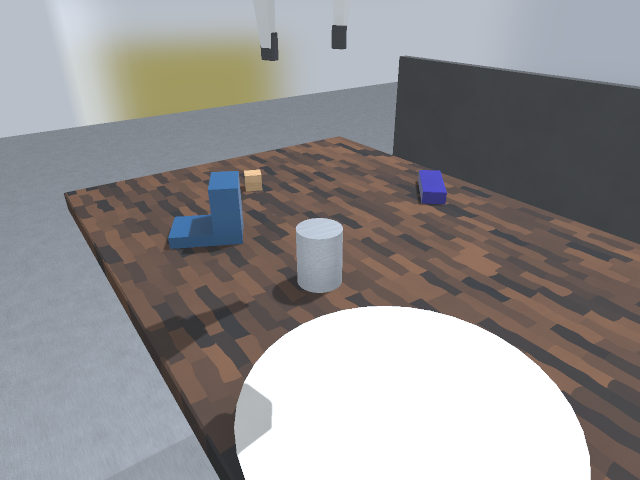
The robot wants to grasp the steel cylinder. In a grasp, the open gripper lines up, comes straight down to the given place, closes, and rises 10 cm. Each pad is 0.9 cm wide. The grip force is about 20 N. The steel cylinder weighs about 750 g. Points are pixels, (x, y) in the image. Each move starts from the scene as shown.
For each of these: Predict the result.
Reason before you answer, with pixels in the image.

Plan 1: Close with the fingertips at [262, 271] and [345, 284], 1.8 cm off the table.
Way in: clear.
The fingers overlap it by 4.2 cm from their tips.
They only catch its edge, so the first finger pushes it aside.
Answer: A finger catches its edge, and pushes it aside.

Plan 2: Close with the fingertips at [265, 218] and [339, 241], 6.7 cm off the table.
Way in: clear.
Between the pads: nothing. They close 0.8 cm short of it.
Answer: The fingers miss it, and close on air.

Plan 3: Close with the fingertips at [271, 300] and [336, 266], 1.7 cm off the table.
Way in: a finger hits the steel cylinder at [342, 229].
Answer: A finger hits the steel cylinder on the way in.

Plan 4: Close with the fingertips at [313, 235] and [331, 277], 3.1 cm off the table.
Way in: clear.
The fingers overlap it by 2.9 cm from their tips.
Width at the pads: 4.4 cm
Once gripped, the pads press on it head-on.
Weight: about 750 g
Center of mass: [319, 255], 0.2 cm horizontally from the middle of where it's gripped
The pads can hold that.
Answer: It's held firmly, and lifts cleanly.

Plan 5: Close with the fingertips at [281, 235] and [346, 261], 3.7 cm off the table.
Way in: clear.
The fingers overlap it by 2.3 cm from their tips.
Width at the pads: 4.5 cm
Once gripped, the pads press on it head-on.
Weight: about 750 g
Center of mass: [319, 255], 0.2 cm horizontally from the middle of where it's gripped
The pads can hold that.
Answer: It's held firmly, and lifts cleanly.

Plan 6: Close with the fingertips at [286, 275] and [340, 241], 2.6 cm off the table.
Way in: clear.
The fingers overlap it by 3.4 cm from their tips.
Width at the pads: 4.4 cm
Once gripped, the pads press on it head-on.
Weight: about 750 g
Center of mass: [319, 255], 0.5 cm horizontally from the middle of where it's gripped
The pads can hold that.
Answer: It's held firmly, and lifts cleanly.
